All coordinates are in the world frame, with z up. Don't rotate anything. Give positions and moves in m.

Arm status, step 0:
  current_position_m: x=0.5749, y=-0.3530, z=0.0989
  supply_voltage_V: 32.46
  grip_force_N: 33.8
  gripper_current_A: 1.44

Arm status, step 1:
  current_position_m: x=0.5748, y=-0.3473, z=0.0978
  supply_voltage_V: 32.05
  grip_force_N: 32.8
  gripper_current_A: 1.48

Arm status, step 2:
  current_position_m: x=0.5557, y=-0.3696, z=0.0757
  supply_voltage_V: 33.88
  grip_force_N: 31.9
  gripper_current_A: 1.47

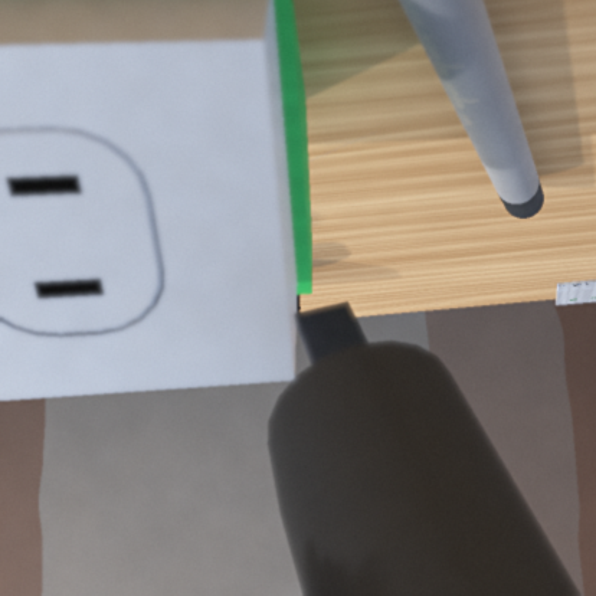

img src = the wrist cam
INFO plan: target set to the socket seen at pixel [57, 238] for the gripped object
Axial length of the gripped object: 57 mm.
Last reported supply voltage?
33.88 V
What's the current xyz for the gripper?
x=0.5557, y=-0.3696, z=0.0757
